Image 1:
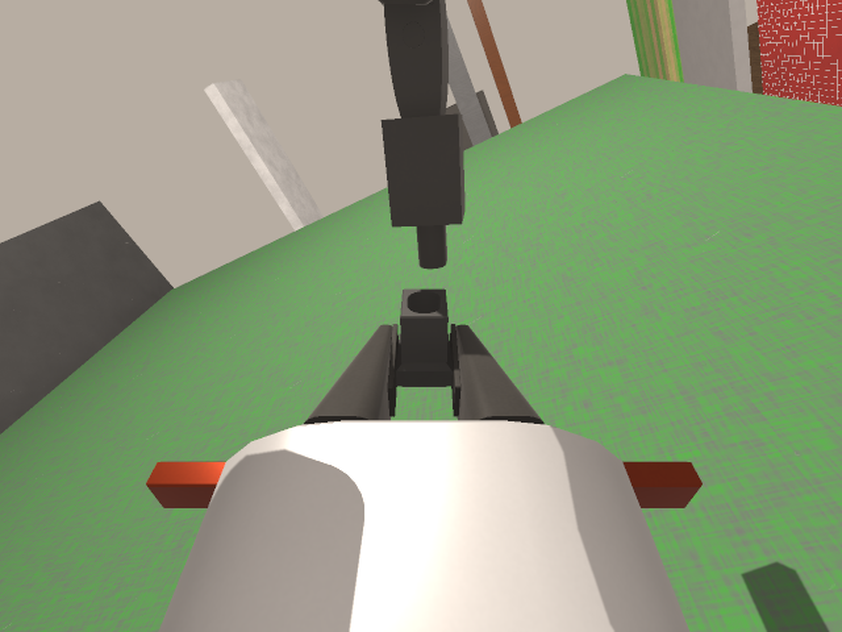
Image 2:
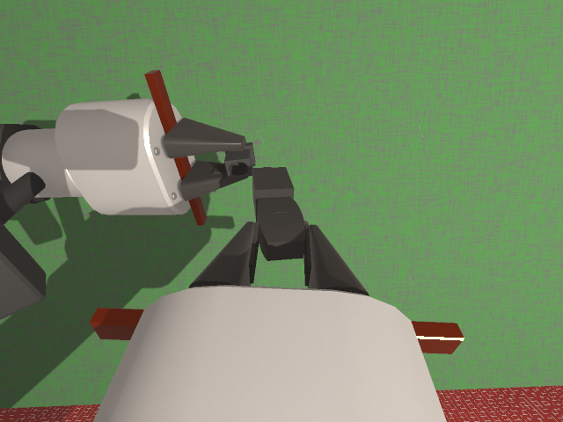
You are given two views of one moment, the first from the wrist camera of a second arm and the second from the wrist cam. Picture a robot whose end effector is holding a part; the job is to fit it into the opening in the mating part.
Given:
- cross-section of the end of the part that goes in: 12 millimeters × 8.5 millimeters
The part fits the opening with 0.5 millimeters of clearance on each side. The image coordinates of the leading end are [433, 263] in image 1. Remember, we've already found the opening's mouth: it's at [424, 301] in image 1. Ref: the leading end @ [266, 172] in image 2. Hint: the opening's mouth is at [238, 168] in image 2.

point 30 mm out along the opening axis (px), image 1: [424, 192]
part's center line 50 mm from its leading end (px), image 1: [421, 79]
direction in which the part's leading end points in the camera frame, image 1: [0.07, 0.91, 0.41]
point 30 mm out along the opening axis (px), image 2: [234, 194]
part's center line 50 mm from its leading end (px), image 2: [276, 214]
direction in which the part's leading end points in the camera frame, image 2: [-0.15, -0.54, 0.83]
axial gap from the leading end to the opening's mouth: 4 mm
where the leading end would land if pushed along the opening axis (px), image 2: [266, 170]
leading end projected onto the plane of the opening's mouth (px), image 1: [433, 274]
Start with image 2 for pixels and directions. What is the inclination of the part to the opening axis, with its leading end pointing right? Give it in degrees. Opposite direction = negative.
-5
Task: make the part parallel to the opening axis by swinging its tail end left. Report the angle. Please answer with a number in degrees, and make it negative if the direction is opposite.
5
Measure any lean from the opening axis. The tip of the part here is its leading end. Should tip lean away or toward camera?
toward
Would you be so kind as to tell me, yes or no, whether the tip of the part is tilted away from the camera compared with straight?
Yes
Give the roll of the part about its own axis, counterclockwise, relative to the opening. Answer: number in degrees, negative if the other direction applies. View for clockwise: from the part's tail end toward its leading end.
-7
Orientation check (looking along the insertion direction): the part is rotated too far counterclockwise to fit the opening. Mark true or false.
False
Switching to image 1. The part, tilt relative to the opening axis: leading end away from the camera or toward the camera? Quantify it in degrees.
toward, 6 deg
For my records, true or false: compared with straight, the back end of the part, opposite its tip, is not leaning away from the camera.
False
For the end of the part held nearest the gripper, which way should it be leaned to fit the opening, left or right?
right
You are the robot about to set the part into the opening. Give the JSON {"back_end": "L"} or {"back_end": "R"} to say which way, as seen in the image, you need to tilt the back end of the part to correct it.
{"back_end": "R"}
